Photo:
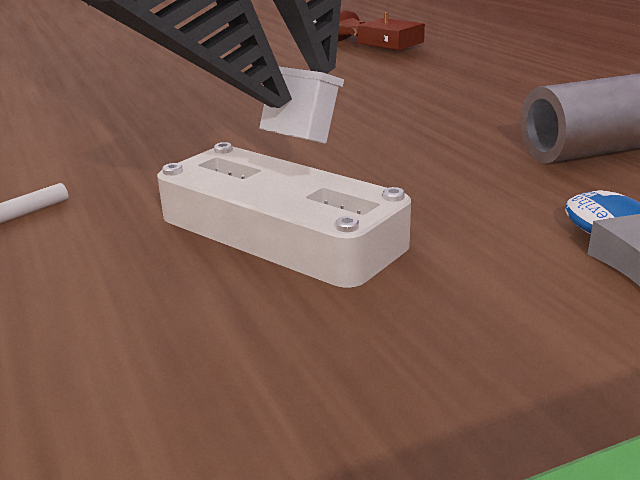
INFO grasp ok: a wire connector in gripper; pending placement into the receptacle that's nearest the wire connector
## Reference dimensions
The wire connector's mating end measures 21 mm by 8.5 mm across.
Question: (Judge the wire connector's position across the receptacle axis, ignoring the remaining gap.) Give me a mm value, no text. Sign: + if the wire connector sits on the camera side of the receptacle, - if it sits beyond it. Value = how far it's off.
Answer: -5.5

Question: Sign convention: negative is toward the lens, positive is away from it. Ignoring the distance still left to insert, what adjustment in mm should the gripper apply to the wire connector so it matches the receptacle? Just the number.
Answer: -5.5

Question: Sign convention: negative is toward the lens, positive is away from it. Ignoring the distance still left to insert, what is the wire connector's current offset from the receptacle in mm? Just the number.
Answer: 5.5

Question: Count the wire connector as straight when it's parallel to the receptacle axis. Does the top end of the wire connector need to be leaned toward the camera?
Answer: Yes

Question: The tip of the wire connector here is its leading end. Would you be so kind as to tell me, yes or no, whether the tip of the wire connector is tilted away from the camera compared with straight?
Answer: No

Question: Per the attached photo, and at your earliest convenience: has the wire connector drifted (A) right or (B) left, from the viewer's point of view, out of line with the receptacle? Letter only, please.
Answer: B

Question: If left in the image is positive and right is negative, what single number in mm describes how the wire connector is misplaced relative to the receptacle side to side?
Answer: +14.1 mm

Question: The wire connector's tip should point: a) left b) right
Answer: b

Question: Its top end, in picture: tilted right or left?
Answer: right
